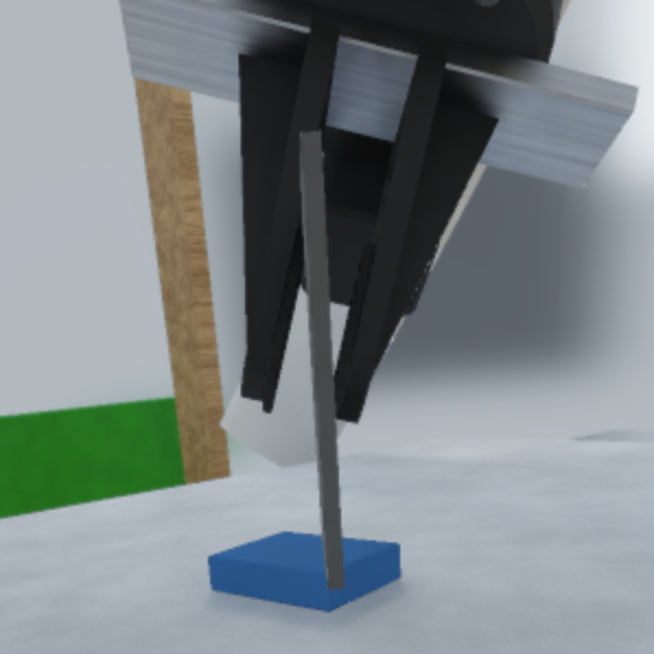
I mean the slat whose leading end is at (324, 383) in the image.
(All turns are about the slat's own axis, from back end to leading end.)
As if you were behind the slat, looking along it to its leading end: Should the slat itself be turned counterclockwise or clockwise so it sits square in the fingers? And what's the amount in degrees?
17° counterclockwise

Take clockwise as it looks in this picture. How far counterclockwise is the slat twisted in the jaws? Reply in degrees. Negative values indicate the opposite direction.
17
